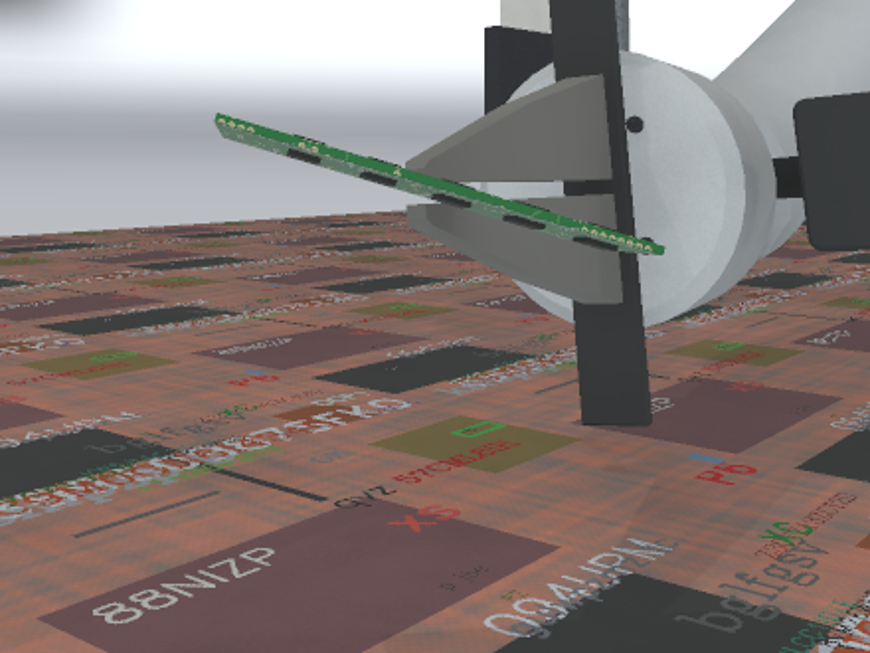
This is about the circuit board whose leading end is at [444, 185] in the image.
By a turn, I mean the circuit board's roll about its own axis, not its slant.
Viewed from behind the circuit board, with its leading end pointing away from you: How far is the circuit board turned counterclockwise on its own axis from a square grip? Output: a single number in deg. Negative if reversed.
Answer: 19
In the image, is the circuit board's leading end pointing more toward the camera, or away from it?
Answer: Toward
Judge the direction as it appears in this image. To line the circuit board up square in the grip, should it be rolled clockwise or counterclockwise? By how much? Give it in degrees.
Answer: Counterclockwise, 19 degrees
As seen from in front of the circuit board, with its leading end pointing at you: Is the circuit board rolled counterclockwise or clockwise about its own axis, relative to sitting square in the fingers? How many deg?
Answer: Clockwise, 19 degrees
